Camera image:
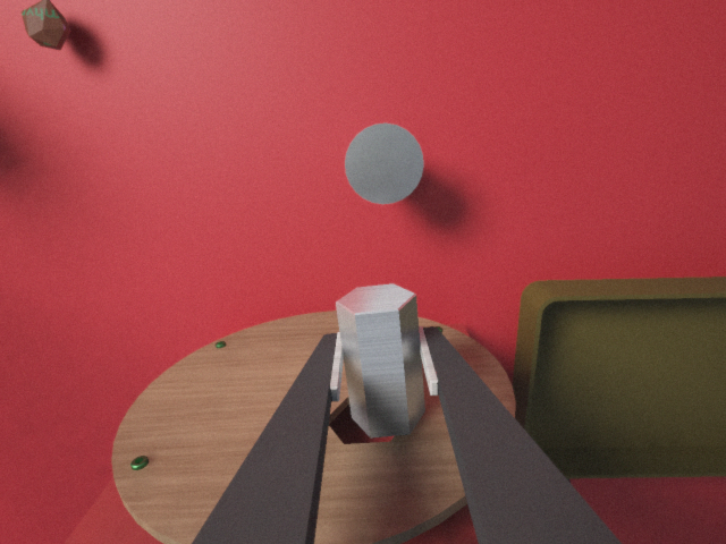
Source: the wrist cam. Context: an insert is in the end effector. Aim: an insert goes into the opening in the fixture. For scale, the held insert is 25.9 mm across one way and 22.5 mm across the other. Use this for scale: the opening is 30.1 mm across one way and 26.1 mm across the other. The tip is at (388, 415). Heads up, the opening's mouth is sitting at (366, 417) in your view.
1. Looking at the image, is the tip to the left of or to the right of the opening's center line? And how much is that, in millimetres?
7.6 mm right
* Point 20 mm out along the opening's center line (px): (362, 367)
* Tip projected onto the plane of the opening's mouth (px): (388, 416)
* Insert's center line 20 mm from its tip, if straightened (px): (385, 365)
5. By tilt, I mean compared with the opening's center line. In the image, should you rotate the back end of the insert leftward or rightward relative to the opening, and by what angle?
Rightward, 2°
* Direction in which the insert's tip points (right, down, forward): [0.11, 0.94, 0.31]
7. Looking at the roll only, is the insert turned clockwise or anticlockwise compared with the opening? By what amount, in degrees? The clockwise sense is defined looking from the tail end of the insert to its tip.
0 deg
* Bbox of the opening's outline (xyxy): [326, 394, 407, 444]
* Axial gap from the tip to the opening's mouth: 0.5 mm
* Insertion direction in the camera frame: [0.08, 0.95, 0.31]
